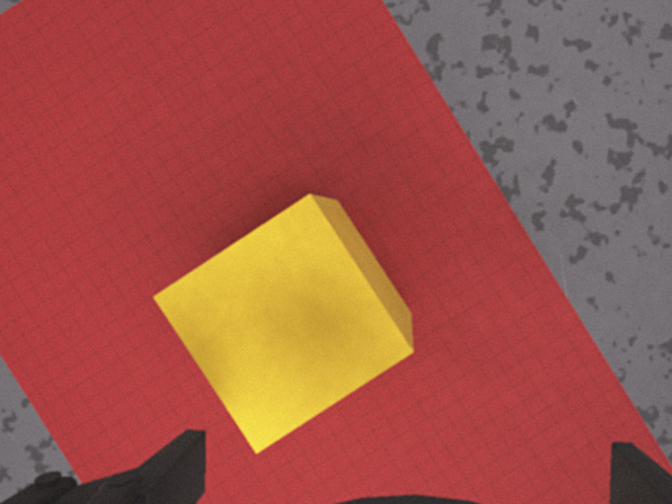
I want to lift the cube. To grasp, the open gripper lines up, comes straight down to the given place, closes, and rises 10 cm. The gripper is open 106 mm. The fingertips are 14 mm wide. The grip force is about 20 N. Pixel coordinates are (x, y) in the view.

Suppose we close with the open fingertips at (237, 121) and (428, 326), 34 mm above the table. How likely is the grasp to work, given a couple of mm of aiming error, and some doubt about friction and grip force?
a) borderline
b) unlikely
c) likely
a
